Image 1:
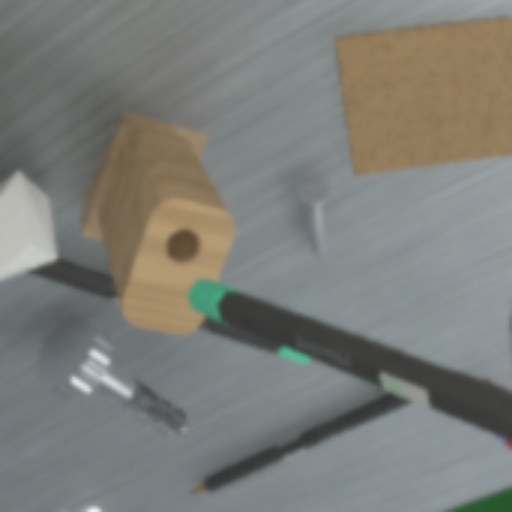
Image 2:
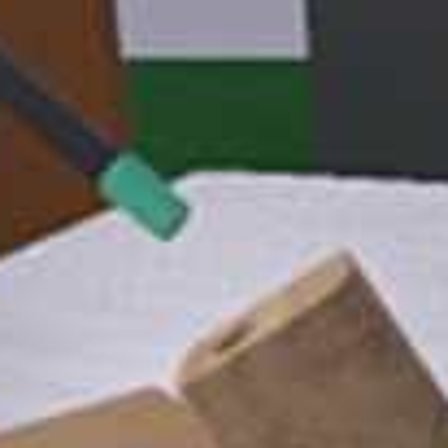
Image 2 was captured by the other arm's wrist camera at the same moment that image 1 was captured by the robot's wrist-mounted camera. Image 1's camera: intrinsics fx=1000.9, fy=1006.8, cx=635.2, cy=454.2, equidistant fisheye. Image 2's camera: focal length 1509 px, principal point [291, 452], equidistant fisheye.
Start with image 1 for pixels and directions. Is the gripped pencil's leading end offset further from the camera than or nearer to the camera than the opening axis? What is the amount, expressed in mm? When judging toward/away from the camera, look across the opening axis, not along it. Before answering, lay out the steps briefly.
Image 1: leading end at [200, 294], opening at [182, 246]
Image 2: leading end at [180, 227], opening at [232, 337]
Let g be the gap along the axis, d the offset away from image 1's camera, and s the offset to the right in image 1
s ≈ -0.6 mm
In image 1 it looks 11.6 mm out along the axis: 0.43 g + 0.9 d = 11.6
In image 2 it looks 19.0 mm out along the axis: 0.97 g + 0.1 d + 0.2 s = 19.0
Solving: g = 19.3 mm, d = 3.7 mm
Answer: 3.7 mm further
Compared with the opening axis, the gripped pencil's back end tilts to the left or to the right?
Right
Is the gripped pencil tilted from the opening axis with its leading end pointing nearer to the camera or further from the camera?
Further
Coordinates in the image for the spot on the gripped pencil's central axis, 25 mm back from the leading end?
[255, 315]
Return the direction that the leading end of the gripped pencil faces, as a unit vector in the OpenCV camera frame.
[-0.78, -0.29, 0.56]
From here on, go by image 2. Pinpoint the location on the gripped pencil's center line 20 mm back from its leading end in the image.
[86, 148]
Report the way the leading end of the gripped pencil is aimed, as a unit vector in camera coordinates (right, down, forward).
[0.76, 0.64, 0.03]
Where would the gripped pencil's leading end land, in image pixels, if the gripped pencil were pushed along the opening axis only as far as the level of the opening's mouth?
[249, 323]
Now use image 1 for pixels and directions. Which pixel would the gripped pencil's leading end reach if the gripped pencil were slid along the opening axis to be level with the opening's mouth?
[185, 259]
